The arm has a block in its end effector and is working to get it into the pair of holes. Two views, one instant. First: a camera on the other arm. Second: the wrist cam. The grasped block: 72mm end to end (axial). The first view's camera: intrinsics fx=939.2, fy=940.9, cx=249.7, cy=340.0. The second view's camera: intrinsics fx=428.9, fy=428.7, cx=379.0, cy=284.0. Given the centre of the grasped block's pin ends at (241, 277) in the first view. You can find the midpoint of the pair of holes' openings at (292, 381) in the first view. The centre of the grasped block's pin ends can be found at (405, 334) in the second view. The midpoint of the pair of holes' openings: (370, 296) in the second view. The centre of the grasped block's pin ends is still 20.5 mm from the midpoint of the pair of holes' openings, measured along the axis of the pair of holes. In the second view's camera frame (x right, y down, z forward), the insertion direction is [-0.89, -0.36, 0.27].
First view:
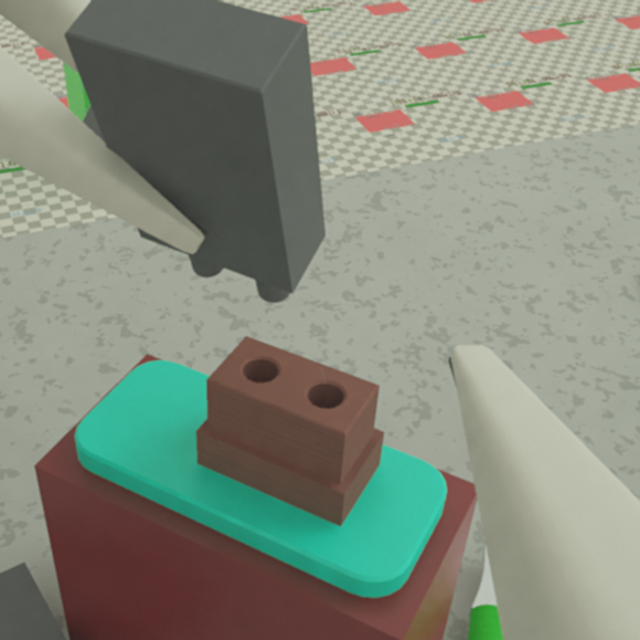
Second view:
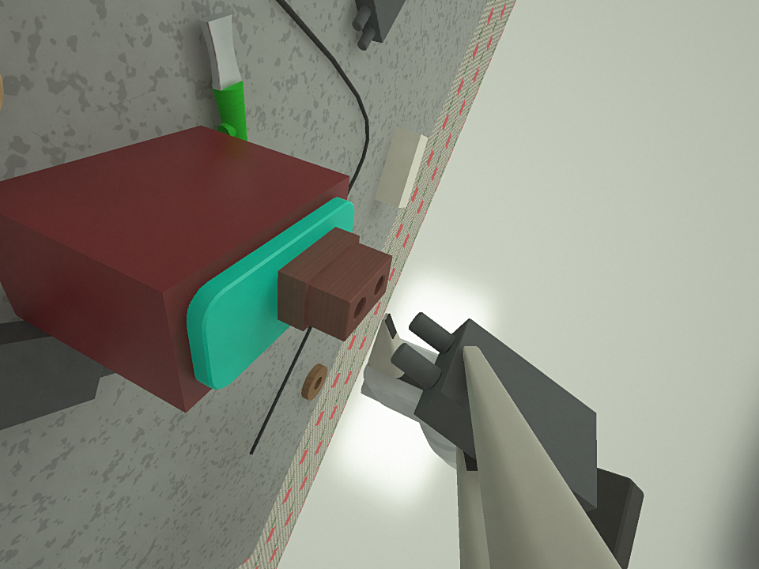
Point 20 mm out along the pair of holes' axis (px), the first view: (296, 311)
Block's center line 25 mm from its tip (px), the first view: (225, 208)
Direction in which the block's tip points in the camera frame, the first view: [0.12, 0.49, 0.86]
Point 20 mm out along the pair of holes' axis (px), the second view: (419, 317)
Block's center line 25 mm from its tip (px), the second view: (466, 380)
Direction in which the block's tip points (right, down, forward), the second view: [-0.80, -0.60, -0.02]
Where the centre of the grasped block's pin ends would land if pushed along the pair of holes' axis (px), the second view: (351, 311)
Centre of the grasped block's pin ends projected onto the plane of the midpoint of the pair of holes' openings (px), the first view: (241, 347)

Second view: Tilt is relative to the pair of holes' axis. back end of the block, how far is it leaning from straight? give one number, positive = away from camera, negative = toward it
+17.4°

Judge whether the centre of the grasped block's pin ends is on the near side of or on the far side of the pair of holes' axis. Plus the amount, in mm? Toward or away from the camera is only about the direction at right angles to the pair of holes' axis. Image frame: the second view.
15.0 mm to the near side

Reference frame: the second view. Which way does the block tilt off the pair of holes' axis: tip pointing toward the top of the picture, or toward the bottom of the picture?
Up

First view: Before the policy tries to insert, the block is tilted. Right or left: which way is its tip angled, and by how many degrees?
Right, 6.8 degrees

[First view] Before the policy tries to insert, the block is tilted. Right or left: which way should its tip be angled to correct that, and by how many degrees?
Left, 6.8 degrees
